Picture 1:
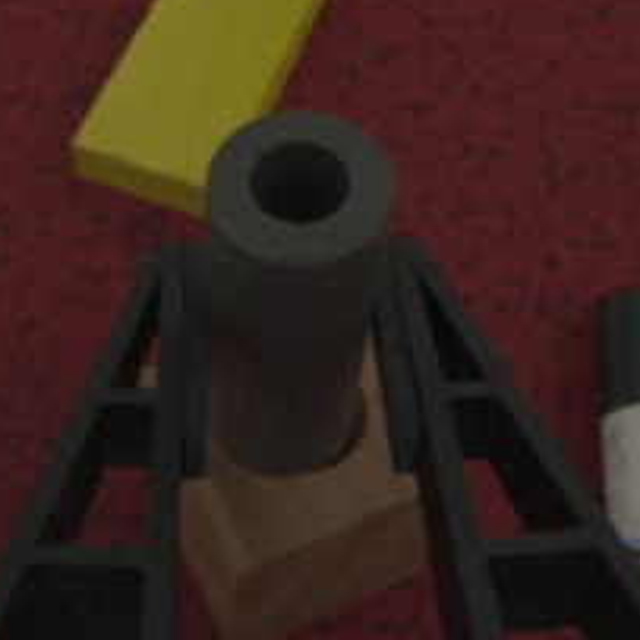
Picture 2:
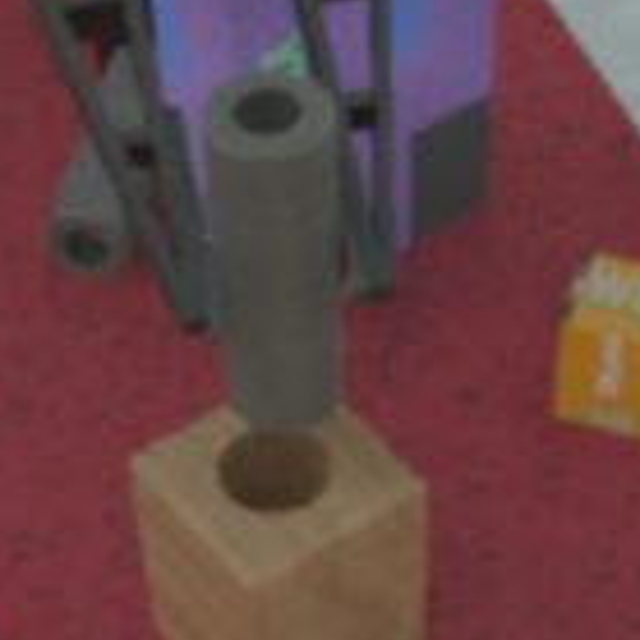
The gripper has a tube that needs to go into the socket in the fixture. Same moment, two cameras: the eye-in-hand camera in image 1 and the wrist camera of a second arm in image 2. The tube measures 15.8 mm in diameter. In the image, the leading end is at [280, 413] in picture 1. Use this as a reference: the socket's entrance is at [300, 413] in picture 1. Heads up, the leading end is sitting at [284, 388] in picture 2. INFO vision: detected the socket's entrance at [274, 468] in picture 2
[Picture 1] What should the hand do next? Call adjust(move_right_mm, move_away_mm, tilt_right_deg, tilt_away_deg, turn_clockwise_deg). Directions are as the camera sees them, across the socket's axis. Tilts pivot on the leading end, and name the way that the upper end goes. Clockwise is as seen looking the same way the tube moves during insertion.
adjust(2.3, 5.1, 0, 0, 0)
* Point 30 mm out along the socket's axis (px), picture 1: [315, 294]
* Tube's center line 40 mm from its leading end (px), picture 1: [296, 229]
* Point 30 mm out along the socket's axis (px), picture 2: [262, 314]
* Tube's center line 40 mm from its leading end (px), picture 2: [270, 161]
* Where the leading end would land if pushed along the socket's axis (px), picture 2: [288, 439]
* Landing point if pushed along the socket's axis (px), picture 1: [276, 448]
